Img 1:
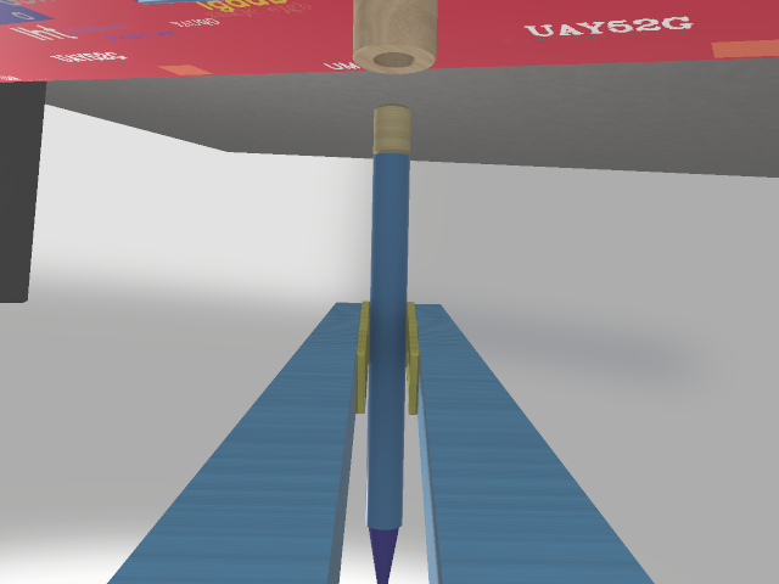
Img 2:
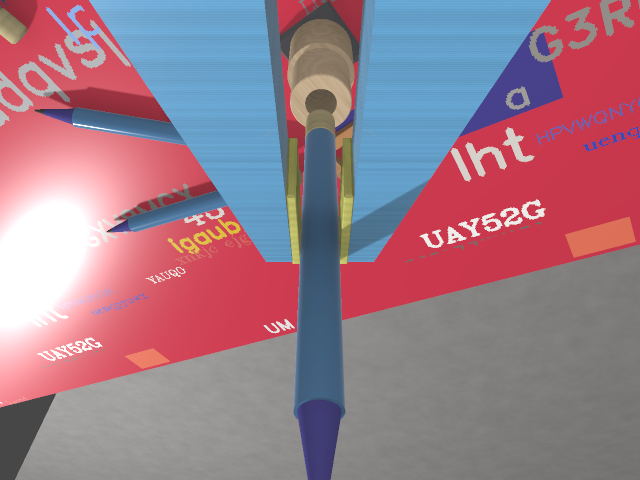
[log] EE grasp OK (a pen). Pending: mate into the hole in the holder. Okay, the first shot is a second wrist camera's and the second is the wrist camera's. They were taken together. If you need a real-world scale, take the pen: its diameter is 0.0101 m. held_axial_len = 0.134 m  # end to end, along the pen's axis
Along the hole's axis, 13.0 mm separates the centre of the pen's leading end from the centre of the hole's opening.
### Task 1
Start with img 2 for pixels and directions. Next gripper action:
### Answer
It's lined up and straight, so slide it straight in.
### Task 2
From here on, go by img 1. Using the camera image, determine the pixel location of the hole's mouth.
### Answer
(394, 60)
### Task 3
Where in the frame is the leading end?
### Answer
(392, 107)
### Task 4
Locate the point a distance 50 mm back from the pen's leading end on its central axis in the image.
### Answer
(388, 291)
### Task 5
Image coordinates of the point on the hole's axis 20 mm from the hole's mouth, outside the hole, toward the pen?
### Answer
(393, 133)
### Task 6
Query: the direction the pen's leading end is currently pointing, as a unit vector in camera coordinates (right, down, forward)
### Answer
[0.02, -1.00, 0.01]
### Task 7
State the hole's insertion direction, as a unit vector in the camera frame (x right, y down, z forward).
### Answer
[0.02, -1.00, 0.01]
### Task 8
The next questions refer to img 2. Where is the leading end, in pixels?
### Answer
(320, 121)
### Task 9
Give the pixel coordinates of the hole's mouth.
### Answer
(321, 103)
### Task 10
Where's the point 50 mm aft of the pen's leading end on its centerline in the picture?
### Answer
(320, 210)
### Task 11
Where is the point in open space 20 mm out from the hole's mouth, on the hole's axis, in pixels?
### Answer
(321, 131)
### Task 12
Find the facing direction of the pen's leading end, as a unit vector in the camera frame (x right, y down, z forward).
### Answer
[0.00, -0.66, 0.75]
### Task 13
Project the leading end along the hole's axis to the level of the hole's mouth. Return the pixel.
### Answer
(320, 103)
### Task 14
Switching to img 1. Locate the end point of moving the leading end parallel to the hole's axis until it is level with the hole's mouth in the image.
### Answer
(393, 60)
